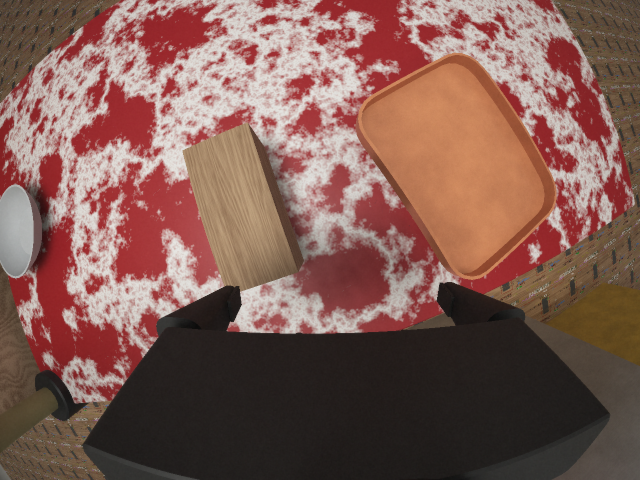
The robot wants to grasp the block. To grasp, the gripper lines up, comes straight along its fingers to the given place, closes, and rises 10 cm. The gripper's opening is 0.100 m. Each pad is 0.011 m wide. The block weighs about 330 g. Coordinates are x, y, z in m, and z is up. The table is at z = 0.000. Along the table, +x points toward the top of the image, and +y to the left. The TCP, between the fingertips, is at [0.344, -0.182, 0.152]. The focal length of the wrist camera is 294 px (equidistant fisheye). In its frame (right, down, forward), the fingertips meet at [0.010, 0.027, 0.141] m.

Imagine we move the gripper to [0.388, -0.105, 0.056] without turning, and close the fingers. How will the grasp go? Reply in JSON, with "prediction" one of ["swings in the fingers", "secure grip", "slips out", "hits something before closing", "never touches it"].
{"prediction": "secure grip"}

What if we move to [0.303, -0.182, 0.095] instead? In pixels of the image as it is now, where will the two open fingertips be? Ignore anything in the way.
[264, 333] and [403, 331]

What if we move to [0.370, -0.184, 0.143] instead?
[248, 243] and [437, 241]

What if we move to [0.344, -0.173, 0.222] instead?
[152, 345] and [498, 340]

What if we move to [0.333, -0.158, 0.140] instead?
[206, 308] and [387, 308]
